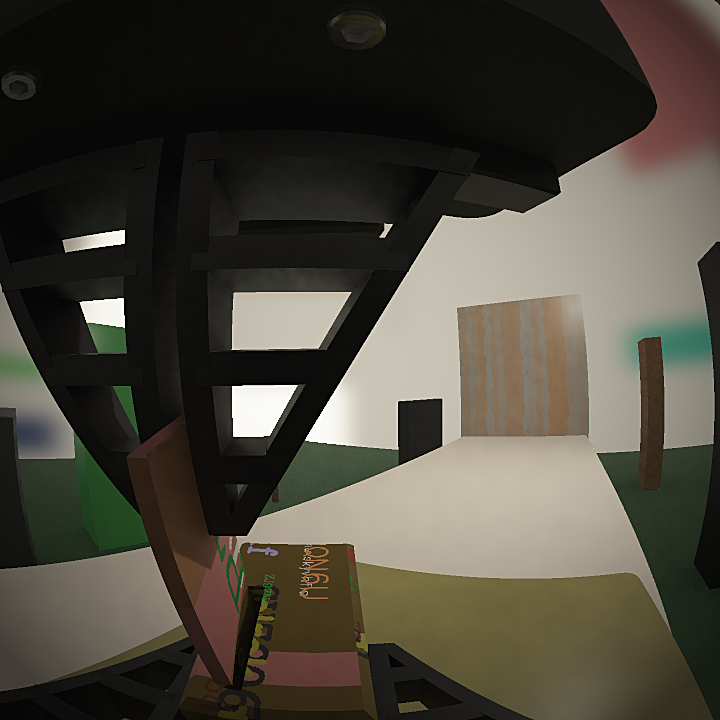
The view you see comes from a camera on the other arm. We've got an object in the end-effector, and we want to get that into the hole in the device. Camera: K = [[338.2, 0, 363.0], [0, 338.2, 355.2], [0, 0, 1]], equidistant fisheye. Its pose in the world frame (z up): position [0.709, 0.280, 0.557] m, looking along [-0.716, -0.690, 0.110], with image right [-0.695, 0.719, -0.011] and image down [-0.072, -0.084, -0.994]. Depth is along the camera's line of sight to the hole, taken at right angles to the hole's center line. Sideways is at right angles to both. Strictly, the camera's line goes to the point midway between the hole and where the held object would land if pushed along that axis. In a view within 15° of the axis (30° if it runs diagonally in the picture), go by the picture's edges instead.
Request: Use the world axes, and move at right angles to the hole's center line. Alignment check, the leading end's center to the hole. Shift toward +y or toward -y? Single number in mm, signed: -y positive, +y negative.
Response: +3.4
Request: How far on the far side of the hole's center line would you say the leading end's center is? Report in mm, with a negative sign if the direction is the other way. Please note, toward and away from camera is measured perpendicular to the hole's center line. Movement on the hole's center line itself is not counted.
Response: -4.0
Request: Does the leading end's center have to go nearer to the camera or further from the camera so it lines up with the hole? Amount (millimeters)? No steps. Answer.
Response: 4.0 mm further
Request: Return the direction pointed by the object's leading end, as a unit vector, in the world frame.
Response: [-0.15, -0.10, -0.98]
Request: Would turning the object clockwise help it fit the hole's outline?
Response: Yes.
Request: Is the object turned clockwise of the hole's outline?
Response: No.
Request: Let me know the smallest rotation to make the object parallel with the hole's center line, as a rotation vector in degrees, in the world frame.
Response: [0, -2, 0]
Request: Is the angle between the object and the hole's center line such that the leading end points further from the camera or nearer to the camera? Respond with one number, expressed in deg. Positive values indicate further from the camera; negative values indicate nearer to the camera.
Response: +0.3
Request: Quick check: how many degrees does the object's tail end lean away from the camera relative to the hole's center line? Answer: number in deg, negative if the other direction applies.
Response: -0.3
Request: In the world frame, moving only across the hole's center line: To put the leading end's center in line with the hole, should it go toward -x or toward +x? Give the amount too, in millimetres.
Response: 2.4 mm -x
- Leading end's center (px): (232, 622)
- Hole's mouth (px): (244, 631)
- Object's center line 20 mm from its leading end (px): (198, 513)
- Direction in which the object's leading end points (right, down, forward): [0.04, 1.00, 0.07]
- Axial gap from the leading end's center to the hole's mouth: 6.9 mm
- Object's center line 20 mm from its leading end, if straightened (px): (204, 512)
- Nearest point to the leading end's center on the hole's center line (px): (236, 604)
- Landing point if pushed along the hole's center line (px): (241, 649)
